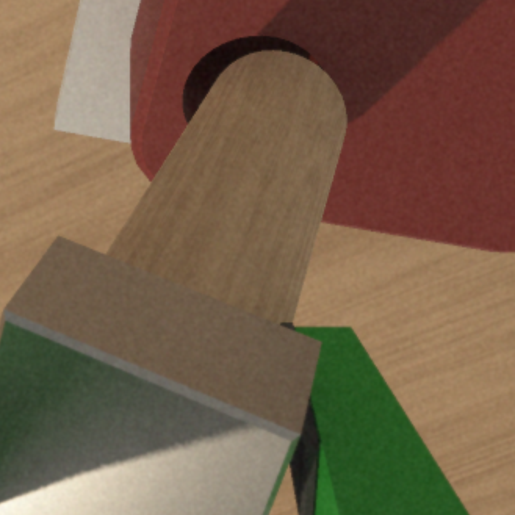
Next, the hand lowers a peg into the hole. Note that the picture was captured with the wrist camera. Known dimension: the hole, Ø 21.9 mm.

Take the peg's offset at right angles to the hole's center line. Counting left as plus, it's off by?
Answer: -2.4 mm

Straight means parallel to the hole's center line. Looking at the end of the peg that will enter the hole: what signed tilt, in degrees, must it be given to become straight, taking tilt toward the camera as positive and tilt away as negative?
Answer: 15°

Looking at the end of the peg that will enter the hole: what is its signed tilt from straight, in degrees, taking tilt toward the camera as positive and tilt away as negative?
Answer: -15°

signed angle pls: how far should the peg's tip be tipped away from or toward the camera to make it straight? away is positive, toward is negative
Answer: -15°

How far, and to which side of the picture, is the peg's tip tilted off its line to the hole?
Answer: 13° to the right
